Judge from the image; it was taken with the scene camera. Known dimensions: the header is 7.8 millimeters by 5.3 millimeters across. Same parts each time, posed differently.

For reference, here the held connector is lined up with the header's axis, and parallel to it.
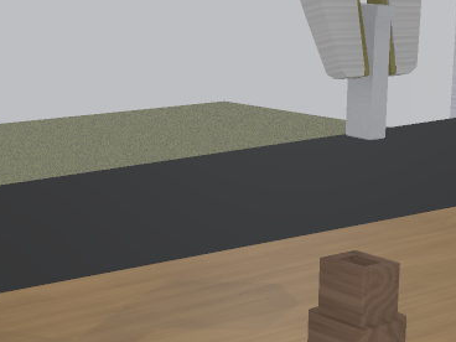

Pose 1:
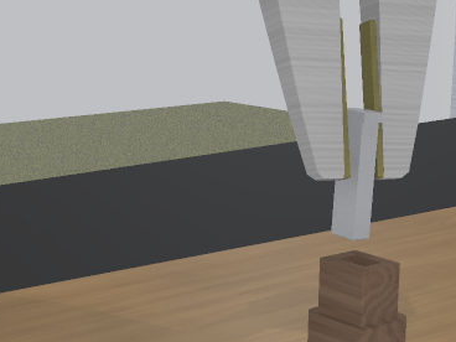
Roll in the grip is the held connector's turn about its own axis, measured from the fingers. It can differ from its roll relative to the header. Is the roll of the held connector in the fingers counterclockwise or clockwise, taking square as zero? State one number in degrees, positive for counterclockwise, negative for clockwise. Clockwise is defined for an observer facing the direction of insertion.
11
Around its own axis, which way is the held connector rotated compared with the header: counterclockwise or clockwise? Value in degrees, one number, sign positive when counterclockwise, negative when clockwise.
-4

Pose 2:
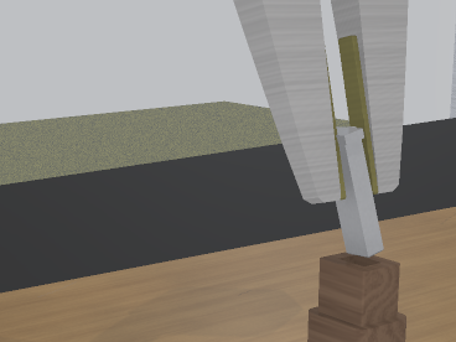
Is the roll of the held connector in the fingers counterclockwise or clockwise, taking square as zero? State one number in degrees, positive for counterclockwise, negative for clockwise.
-5
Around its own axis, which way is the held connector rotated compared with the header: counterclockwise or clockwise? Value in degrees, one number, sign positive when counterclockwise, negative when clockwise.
-4

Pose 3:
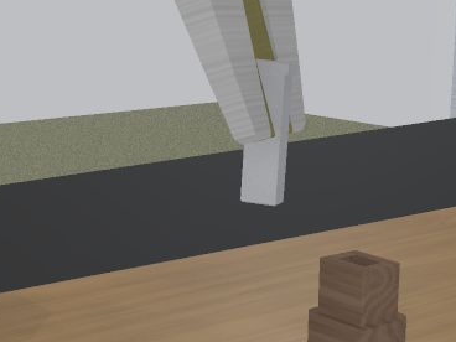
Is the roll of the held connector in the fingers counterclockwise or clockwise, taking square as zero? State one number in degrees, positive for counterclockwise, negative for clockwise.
6
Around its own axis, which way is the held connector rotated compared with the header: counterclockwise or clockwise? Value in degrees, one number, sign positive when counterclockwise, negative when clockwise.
29

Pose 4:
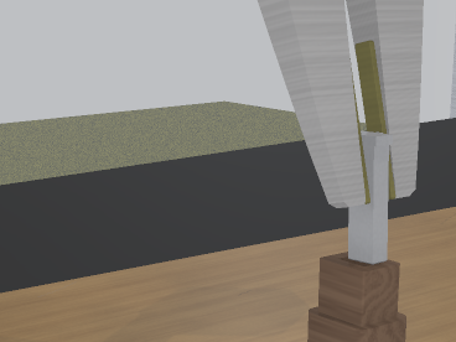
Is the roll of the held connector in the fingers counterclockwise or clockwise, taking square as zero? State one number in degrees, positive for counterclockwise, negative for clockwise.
0
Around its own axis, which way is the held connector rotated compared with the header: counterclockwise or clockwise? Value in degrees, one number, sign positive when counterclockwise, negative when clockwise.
1

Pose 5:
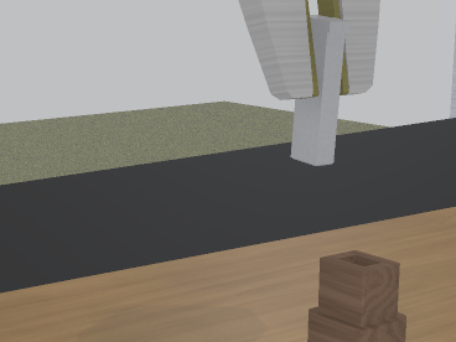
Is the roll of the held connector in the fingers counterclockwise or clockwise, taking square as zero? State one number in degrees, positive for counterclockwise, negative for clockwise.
0
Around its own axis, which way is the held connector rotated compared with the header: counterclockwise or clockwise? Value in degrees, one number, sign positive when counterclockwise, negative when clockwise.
0

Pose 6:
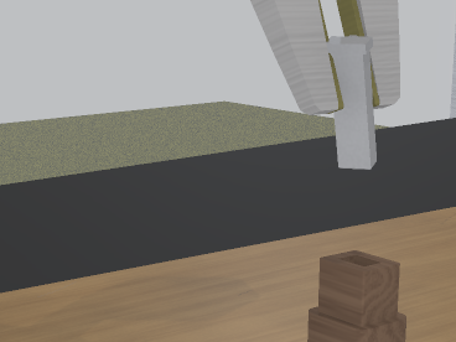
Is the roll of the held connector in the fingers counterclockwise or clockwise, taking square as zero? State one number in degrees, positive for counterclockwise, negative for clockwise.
28
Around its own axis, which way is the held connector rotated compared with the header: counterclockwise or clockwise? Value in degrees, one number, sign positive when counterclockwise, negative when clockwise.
28
